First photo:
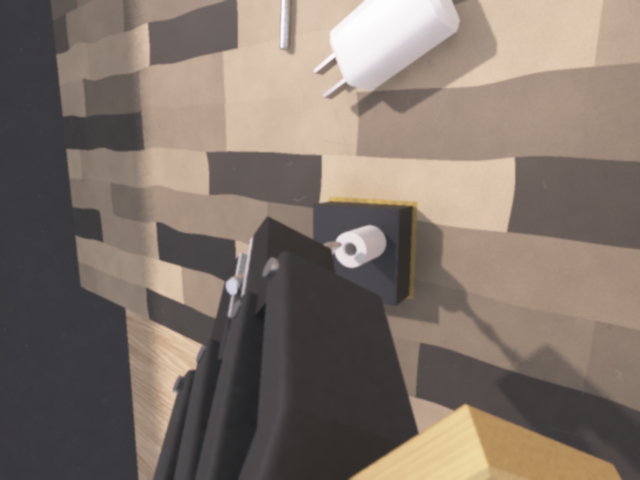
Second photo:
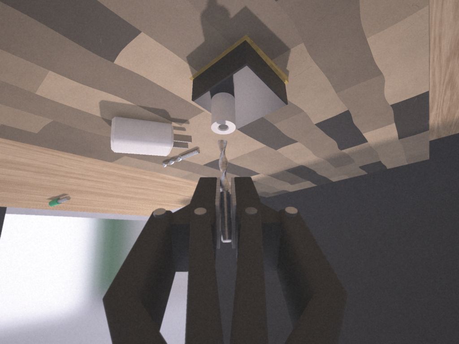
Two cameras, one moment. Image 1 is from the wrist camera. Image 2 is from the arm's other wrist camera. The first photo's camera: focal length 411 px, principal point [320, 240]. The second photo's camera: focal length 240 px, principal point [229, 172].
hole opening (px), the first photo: [350, 249]
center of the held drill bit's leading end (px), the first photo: [337, 246]
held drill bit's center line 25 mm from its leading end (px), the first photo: [299, 260]
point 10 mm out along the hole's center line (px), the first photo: [337, 254]
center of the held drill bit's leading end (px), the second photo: [222, 140]
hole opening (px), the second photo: [223, 127]
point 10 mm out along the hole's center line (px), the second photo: [223, 142]
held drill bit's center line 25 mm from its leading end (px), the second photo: [224, 181]
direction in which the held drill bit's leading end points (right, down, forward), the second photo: [-0.05, -0.92, 0.40]
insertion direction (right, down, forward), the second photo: [-0.01, -0.92, 0.40]
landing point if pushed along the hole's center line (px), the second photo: [222, 130]
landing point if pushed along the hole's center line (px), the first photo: [345, 243]
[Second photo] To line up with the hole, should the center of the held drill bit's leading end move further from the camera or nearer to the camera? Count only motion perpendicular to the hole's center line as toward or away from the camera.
nearer
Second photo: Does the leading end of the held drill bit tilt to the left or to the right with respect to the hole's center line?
left
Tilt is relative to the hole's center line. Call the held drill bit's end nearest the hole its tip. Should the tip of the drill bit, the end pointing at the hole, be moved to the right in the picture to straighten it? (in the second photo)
Yes
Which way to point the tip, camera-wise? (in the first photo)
Away from the camera.
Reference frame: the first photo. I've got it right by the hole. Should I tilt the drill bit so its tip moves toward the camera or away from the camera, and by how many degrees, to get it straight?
Tip away from the camera, 2°
